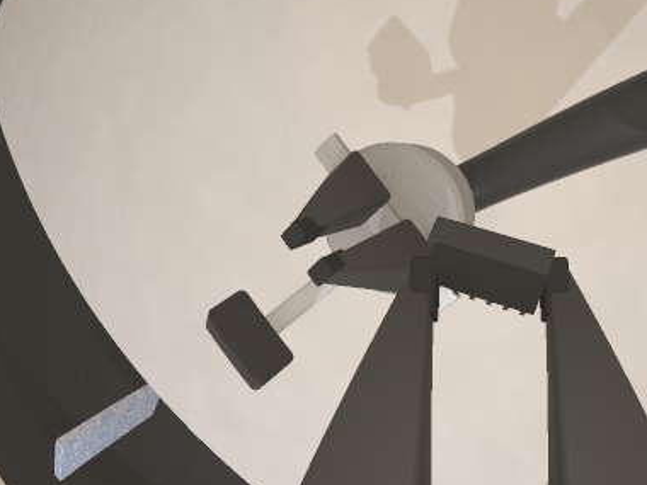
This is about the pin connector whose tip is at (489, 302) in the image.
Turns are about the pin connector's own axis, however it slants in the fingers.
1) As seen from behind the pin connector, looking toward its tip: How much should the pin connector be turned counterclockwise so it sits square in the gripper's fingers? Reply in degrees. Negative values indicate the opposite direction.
18
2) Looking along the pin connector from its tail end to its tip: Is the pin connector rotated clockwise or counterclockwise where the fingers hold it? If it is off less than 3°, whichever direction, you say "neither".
clockwise
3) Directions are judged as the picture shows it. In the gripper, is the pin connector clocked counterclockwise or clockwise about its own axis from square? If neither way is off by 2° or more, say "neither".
clockwise
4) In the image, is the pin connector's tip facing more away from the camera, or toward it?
away
